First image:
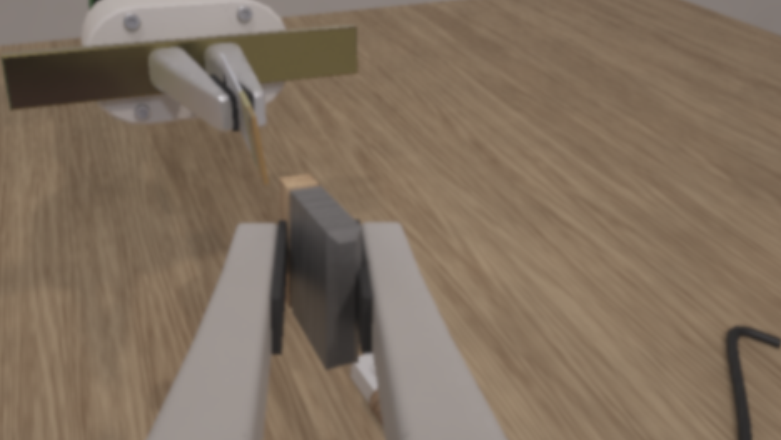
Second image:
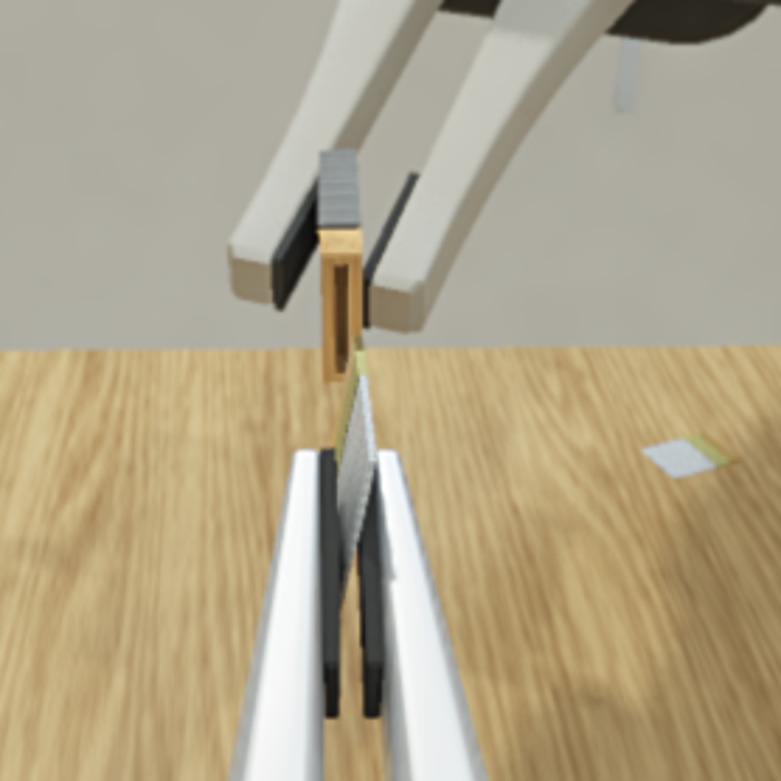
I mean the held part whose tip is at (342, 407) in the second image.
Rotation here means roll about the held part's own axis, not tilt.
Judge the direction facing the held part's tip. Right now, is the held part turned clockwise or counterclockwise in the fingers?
counterclockwise
